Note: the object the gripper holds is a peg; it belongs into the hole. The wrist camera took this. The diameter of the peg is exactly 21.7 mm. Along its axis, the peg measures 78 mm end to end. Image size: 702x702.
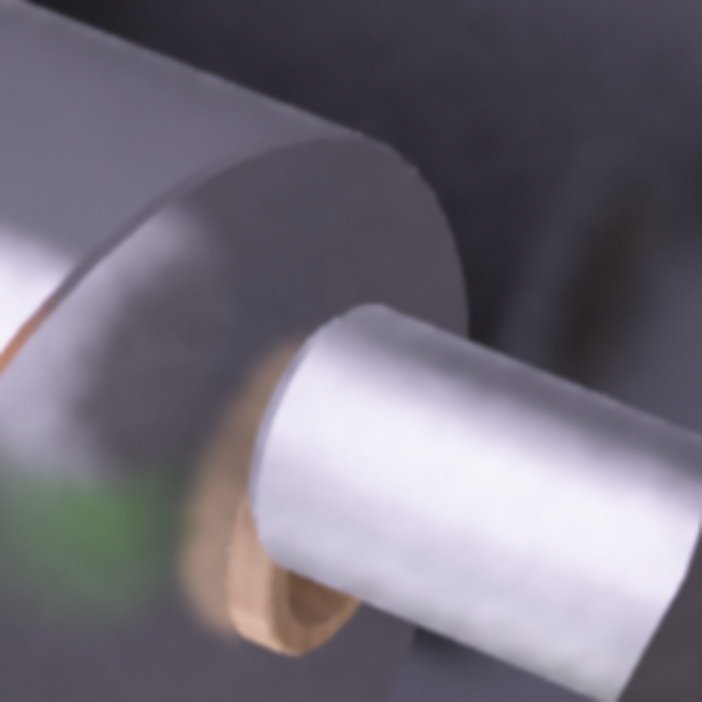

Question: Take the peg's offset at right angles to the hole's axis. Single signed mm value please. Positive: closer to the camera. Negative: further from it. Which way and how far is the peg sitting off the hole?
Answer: 21.7

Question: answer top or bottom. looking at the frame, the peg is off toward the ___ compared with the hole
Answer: top

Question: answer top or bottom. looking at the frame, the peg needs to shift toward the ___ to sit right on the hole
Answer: bottom
